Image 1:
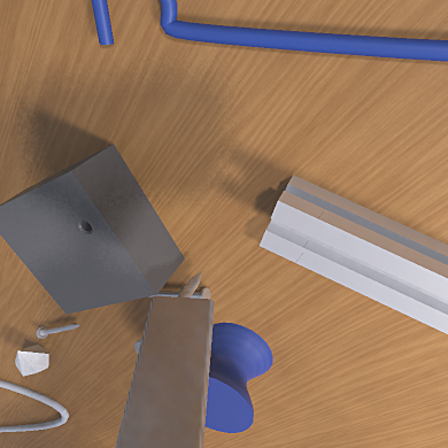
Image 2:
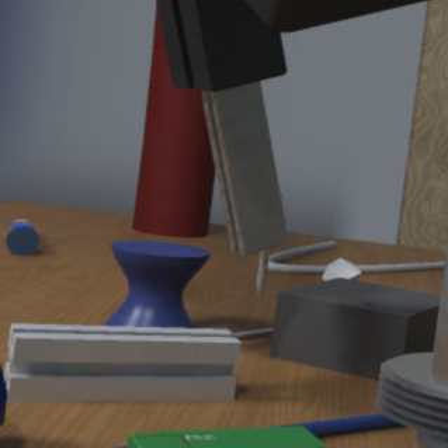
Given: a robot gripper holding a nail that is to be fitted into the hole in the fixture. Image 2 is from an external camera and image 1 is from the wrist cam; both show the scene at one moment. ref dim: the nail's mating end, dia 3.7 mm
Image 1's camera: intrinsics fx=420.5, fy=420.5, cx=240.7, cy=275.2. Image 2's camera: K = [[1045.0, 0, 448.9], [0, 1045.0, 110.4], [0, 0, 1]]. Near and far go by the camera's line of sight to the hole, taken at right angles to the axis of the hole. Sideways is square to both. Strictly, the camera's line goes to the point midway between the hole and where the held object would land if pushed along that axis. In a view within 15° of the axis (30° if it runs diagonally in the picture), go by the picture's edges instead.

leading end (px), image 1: (201, 272)
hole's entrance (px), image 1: (85, 227)
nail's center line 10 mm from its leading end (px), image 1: (189, 289)
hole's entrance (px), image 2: (371, 304)
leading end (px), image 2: (258, 297)
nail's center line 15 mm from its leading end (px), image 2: (263, 258)
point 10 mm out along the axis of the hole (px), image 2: (374, 279)
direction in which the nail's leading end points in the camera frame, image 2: [-0.12, 0.99, -0.02]
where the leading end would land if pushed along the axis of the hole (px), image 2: (258, 303)
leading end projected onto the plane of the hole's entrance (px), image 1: (203, 268)
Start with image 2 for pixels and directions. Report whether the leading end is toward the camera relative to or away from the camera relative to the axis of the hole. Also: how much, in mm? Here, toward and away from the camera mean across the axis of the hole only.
toward, 24.8 mm
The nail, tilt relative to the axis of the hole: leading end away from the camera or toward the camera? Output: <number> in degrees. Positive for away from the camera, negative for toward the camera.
-0.4
